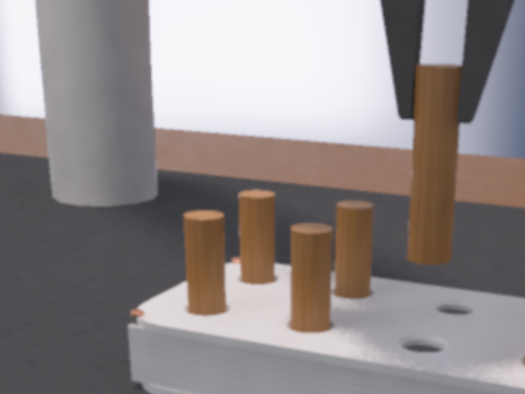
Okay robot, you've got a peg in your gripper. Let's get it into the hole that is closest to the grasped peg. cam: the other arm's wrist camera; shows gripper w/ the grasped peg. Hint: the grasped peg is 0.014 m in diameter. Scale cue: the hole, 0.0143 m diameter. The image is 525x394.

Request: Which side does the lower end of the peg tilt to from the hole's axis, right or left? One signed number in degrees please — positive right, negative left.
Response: 1
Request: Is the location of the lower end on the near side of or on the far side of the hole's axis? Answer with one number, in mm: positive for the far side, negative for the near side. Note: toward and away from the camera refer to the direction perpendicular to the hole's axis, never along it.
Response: 0.0
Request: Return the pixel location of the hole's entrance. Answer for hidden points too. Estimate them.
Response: (423, 343)
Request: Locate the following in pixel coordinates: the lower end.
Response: (429, 258)
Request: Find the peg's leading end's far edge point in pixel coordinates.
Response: (429, 253)
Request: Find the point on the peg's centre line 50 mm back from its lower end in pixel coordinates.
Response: (438, 96)
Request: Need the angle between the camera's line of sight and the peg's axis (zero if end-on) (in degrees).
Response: 74°
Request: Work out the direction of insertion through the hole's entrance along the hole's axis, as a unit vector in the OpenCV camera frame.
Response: [-0.02, 0.92, 0.39]
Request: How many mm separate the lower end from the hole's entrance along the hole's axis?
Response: 29.2 mm
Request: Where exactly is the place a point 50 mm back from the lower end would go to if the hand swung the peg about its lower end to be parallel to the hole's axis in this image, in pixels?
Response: (440, 96)
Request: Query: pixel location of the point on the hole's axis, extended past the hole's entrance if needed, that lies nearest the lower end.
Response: (429, 258)
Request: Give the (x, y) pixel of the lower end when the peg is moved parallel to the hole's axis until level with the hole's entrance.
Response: (423, 343)
